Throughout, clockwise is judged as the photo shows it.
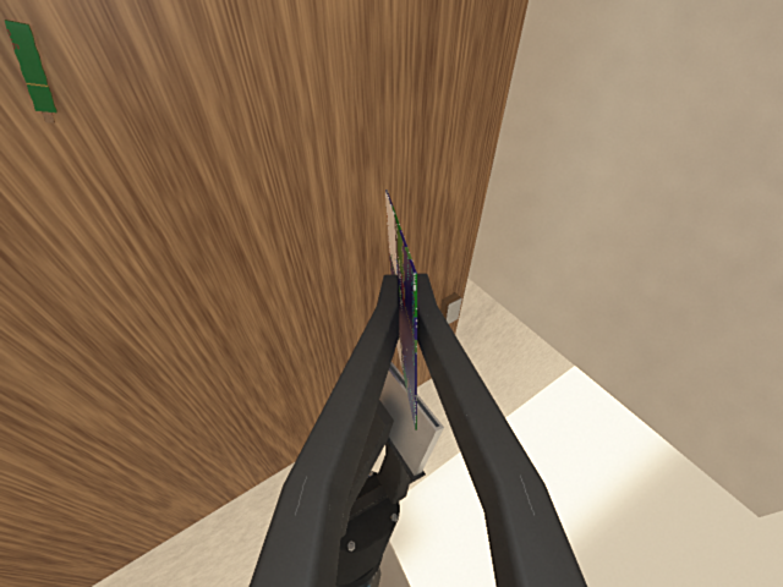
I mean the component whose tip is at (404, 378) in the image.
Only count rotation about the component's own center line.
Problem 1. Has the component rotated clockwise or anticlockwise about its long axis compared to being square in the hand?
anticlockwise

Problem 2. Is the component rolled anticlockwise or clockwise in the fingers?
anticlockwise
